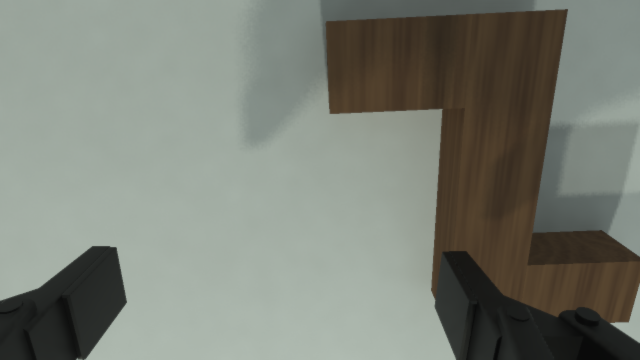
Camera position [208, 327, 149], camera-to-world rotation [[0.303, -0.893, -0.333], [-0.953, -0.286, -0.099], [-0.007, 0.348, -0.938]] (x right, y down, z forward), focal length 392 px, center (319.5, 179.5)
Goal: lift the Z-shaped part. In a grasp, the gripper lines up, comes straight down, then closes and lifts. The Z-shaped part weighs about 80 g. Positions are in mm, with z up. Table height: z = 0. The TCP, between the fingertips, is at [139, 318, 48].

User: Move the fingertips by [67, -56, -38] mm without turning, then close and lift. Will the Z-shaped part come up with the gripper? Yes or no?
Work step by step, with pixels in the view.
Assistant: Open fingertips: [360, 98] and [633, 101]
Their height above the table: 11 mm
Way in: a finger hits the Z-shaped part at [364, 73].
Answer: No
